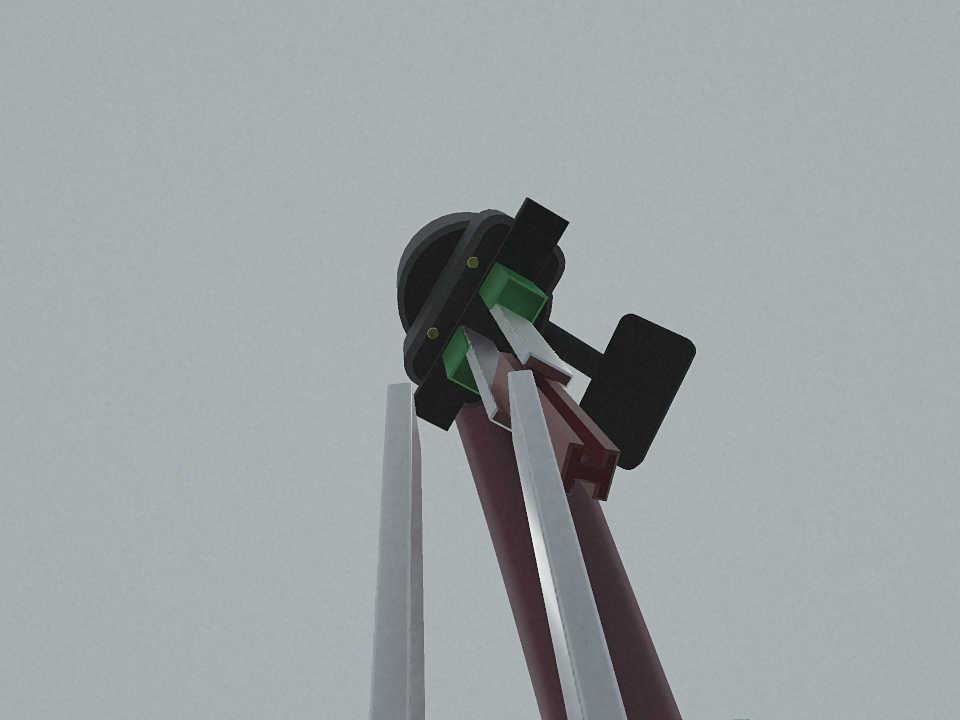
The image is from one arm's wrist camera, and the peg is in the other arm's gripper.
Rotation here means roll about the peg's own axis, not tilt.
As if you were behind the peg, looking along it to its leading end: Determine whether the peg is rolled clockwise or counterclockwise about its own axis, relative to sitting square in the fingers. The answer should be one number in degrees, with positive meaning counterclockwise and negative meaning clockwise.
-17
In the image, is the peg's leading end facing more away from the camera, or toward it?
toward
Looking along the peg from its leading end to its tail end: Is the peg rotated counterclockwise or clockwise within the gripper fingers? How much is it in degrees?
counterclockwise, 17 degrees
